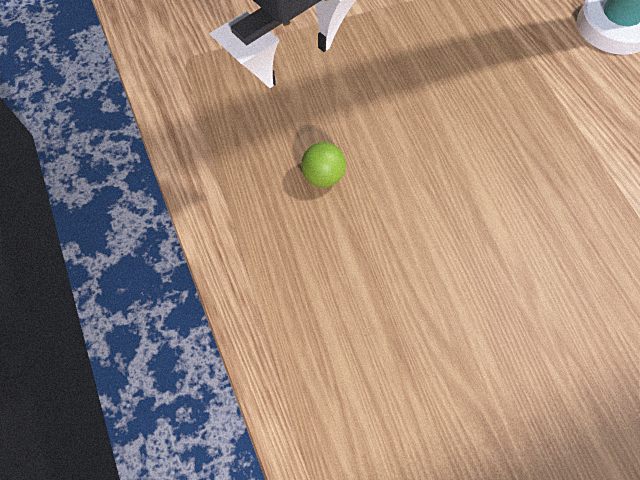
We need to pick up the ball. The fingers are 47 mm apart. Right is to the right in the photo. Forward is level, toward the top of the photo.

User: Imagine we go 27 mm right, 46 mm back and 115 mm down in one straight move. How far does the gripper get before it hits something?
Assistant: All the way
